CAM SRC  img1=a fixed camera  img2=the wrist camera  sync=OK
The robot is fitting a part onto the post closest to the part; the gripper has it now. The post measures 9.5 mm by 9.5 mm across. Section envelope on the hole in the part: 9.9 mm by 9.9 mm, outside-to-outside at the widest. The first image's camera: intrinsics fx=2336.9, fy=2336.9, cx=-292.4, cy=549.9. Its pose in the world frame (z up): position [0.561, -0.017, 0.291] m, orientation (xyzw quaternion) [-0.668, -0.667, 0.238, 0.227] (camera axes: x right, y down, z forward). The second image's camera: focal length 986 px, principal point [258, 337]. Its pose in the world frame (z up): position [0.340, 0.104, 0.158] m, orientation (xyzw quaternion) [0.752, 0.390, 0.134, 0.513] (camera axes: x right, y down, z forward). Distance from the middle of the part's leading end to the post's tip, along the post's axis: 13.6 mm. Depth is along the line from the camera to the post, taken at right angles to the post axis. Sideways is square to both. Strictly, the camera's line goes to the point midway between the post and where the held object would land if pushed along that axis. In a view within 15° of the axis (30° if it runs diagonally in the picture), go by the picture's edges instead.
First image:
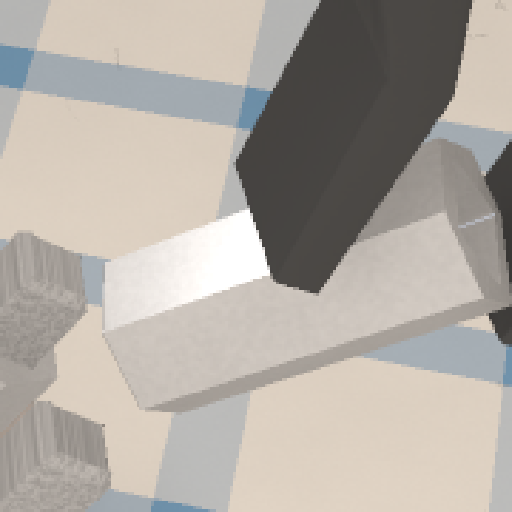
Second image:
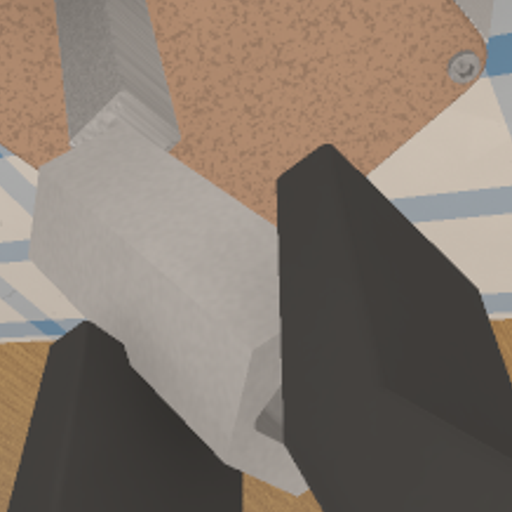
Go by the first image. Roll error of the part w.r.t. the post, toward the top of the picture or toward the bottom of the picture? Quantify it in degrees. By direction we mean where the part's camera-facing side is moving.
up, 1°
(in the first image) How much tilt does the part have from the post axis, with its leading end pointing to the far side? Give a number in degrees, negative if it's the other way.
-7
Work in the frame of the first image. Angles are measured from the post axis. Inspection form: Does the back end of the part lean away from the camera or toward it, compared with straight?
The back end leans 7° away from the camera.
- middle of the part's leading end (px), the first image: [140, 339]
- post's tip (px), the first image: [80, 437]
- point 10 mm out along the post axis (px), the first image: [135, 385]
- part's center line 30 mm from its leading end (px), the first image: [402, 248]
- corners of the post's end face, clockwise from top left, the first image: [48, 400], [104, 423], [112, 476], [54, 453]
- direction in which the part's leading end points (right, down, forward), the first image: [-0.78, 0.26, 0.58]
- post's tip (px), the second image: [126, 147]
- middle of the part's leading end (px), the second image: [107, 211]
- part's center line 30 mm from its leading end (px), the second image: [269, 347]
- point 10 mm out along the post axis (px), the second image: [136, 197]
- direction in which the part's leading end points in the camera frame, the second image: [-0.55, -0.46, 0.69]
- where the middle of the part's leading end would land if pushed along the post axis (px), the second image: [97, 140]
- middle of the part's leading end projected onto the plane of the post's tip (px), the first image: [66, 412]
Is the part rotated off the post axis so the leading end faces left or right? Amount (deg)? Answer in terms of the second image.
left, 23°
